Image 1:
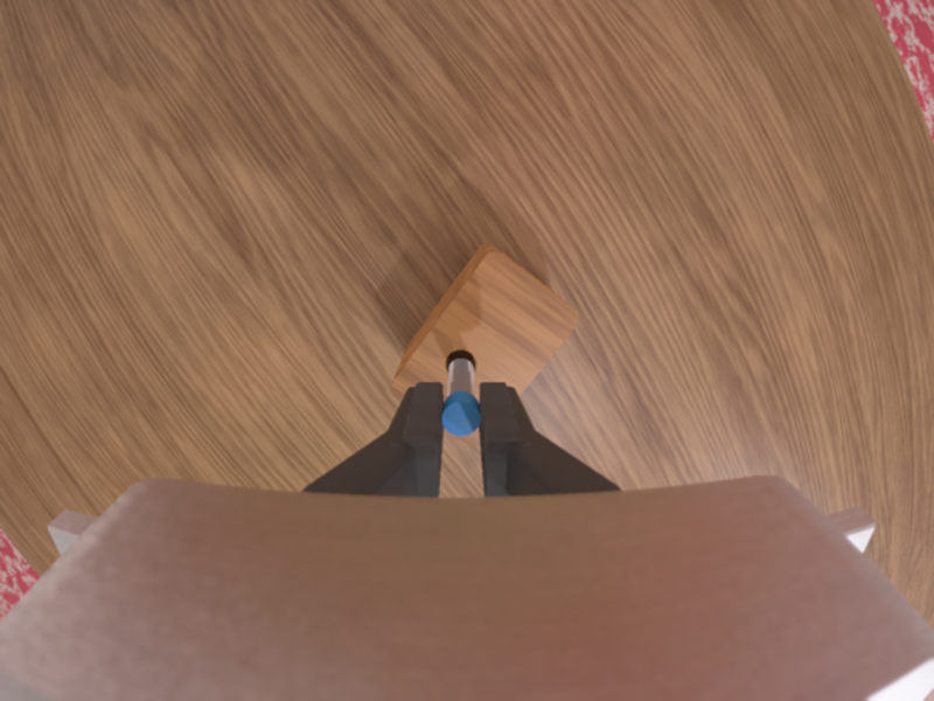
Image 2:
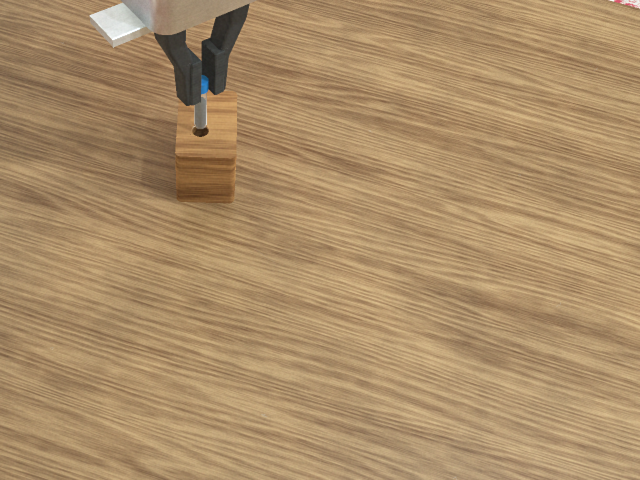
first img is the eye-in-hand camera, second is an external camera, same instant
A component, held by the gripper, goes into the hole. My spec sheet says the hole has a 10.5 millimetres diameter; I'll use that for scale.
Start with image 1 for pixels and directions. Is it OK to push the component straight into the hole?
Yes. It's lined up and straight, so guide it straight in.

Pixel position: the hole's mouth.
[460, 364]

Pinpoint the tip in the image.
[461, 369]

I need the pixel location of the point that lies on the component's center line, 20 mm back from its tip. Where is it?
[461, 391]

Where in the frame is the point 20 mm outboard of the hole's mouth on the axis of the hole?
[460, 385]

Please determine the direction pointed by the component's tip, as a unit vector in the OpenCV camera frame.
[0.00, -0.27, 0.96]

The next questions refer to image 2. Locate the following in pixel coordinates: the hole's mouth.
[200, 130]

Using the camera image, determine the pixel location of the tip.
[200, 125]

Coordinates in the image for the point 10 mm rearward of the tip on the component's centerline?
[200, 114]

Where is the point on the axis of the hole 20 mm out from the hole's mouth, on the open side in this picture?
[200, 108]

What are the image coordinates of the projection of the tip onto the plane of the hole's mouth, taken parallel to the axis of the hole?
[200, 130]

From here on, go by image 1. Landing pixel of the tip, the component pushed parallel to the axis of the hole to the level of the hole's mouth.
[461, 364]
